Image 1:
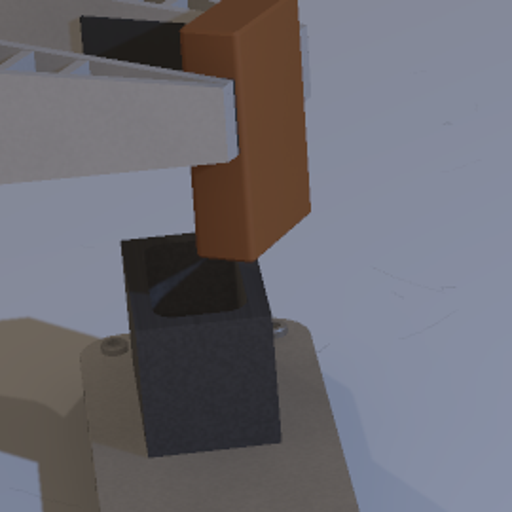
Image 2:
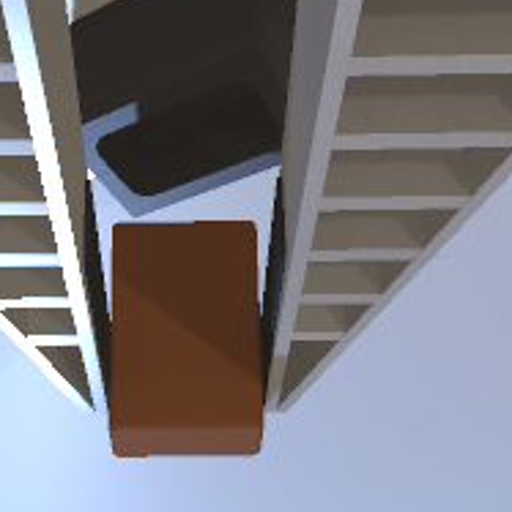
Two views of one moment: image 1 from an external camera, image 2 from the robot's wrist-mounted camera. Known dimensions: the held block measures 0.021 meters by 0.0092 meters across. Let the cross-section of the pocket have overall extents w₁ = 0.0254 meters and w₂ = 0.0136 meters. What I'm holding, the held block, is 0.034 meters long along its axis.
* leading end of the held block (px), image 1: (255, 235)
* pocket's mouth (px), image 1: (194, 277)
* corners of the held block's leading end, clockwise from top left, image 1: (199, 257), (257, 208), (309, 213), (252, 262)
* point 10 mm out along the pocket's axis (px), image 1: (188, 214)
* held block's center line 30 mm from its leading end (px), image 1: (240, 34)
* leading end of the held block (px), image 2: (184, 240)
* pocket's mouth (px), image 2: (188, 143)
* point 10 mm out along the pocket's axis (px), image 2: (184, 202)
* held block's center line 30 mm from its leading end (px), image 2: (186, 419)
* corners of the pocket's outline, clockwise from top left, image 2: (86, 142), (247, 74), (291, 144), (139, 201)
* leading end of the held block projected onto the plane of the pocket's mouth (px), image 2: (187, 195)
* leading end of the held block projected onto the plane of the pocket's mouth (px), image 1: (259, 286)
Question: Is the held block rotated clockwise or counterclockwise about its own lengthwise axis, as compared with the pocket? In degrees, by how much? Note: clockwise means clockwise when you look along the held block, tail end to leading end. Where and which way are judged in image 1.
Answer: clockwise, 30 deg
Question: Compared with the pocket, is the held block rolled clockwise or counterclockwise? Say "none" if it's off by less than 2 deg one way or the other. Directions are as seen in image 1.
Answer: clockwise
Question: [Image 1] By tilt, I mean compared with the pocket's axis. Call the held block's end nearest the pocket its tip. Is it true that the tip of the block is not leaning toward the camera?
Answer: No
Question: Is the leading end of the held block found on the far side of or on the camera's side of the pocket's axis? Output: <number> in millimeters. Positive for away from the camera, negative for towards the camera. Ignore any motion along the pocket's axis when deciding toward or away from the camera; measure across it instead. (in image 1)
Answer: -4.9
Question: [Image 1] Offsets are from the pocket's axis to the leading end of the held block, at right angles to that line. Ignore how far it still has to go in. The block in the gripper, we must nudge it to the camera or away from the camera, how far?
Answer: Away from the camera, 4.9 mm.
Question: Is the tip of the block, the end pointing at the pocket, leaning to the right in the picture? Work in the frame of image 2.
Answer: No
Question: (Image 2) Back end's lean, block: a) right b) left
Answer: a
